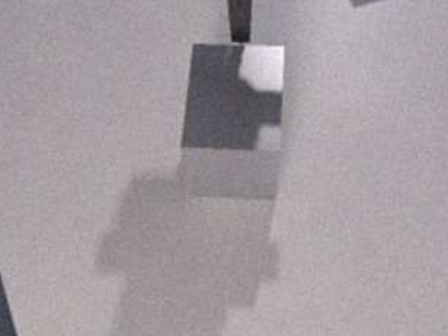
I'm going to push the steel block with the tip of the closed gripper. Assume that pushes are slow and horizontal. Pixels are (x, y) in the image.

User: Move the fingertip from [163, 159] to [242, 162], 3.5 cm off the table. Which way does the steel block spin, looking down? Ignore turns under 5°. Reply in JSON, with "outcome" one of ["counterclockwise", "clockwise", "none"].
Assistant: {"outcome": "counterclockwise"}

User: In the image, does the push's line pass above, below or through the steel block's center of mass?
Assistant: Below it

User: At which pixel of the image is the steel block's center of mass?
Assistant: [235, 124]

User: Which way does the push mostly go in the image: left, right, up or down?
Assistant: right
